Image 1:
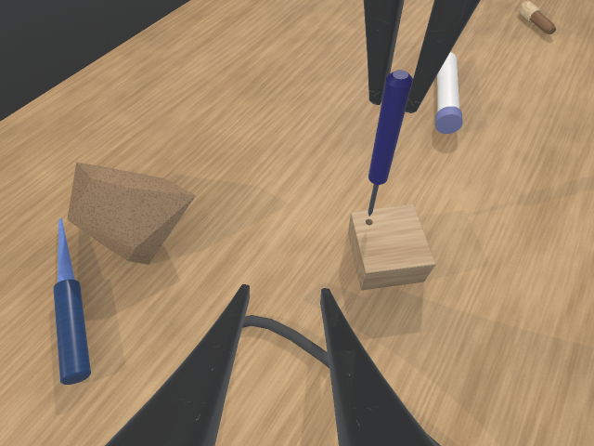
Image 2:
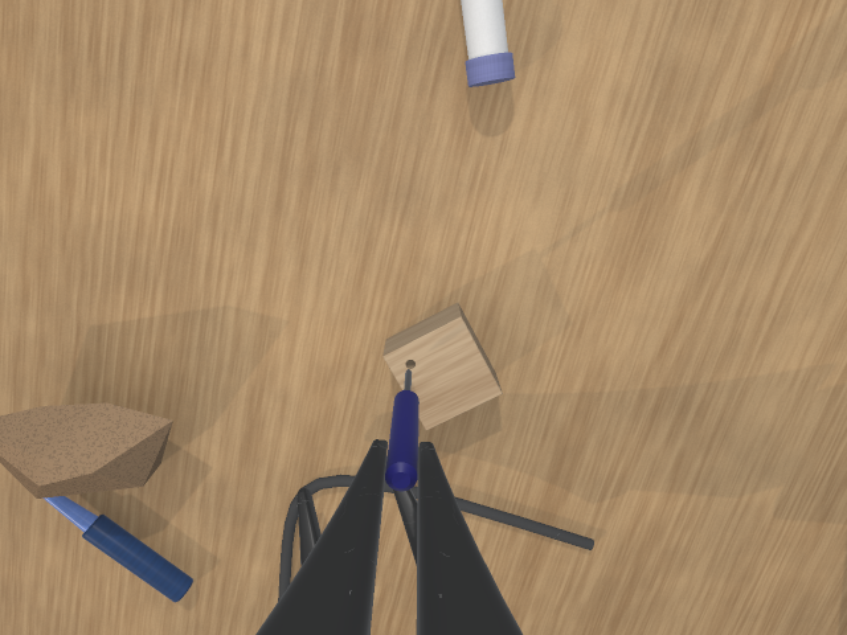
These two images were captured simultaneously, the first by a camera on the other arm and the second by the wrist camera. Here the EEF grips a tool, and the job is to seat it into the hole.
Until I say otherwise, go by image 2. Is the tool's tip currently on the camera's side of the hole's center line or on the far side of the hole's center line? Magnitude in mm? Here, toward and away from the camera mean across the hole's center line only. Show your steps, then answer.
Image 2: tip at x=408, y=369, hole at x=410, y=364
Image 1: tip at x=369, y=216, hole at x=369, y=222
Let g be the gap along the axis, d the offset away from image 2's camera, and s the offset to the right in image 2
s ≈ -0.6 mm
In image 2 it looks 2.1 mm out along the axis: 0.34 g + 0.94 d = 2.1
In image 1 it looks 3.4 mm out along the axis: 0.55 g - 0.83 d - 0.12 s = 3.4
Solving: g = 6.1 mm, d = 0.0 mm
So: 0.0 mm

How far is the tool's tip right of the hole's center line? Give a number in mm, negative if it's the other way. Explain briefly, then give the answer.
Tip at x=408, y=369, hole at x=410, y=364
Gap along the axis ≈ 6.1 mm
Pushed straight in, it lands at x=409, y=364
Its miss has a component of 1.5 px left
Scale that way ≈ 2.31 px/mm
Offset = 1.5 / 2.31 = 0.6 mm
So: -0.6
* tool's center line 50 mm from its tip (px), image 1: x=382, y=154
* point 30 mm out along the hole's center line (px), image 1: x=376, y=190
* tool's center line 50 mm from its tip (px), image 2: x=405, y=420
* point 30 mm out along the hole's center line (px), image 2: x=409, y=390
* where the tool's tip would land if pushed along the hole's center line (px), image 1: x=368, y=221

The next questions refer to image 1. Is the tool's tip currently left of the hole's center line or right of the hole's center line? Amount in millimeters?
left, 0.6 mm
